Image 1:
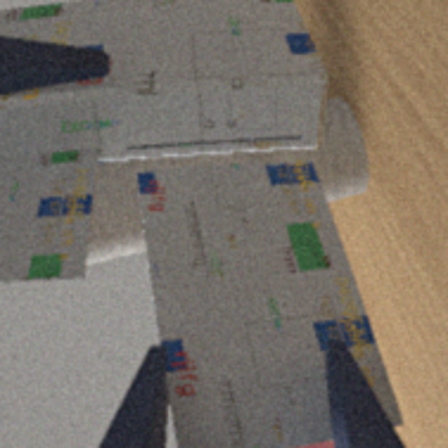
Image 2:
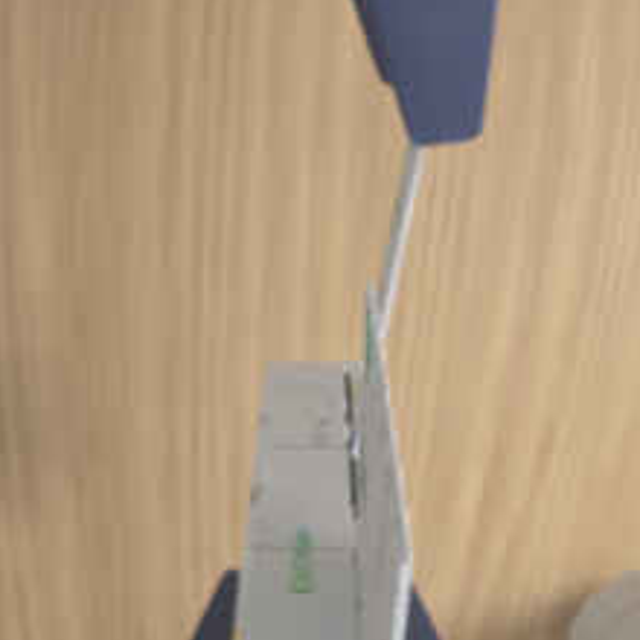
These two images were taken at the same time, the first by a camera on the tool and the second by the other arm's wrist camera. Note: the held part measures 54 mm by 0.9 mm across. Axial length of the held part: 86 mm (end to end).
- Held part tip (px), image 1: x=226, y=164
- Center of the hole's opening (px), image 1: x=215, y=142
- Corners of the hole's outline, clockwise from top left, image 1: x=129, y=146, x=299, y=135, x=299, y=139, x=130, y=150
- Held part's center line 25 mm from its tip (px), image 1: x=243, y=231
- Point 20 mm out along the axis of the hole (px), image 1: x=220, y=184
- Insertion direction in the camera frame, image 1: [-0.11, -0.68, 0.72]
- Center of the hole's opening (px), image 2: x=350, y=434
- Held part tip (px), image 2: x=361, y=394
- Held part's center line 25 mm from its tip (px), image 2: x=385, y=284
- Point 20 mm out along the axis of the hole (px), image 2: x=353, y=354
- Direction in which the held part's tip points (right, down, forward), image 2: [-0.17, 0.87, 0.45]
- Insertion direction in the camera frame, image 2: [0.00, 0.84, 0.55]
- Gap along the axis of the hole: 9 mm
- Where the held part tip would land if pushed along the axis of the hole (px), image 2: x=360, y=427
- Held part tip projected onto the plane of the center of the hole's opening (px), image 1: x=223, y=147

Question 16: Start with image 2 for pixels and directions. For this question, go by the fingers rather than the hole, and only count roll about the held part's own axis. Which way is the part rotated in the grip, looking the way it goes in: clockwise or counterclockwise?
clockwise

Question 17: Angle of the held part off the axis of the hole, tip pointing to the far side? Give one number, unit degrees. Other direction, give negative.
-6

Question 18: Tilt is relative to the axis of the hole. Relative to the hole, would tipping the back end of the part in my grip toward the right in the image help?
No

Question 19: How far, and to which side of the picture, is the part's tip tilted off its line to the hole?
10° to the left

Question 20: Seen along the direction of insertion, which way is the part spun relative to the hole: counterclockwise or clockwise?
It's spun clockwise.

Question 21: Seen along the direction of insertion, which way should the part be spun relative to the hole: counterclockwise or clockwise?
It should be spun counterclockwise.

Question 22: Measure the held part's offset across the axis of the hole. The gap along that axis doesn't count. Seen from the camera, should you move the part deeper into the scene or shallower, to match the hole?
Shallower

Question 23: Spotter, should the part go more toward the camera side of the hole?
Yes

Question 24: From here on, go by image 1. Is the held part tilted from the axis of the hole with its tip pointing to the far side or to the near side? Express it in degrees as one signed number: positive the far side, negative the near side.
-10

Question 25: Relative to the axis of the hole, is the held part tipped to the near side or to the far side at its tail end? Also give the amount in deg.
Far side, 10°
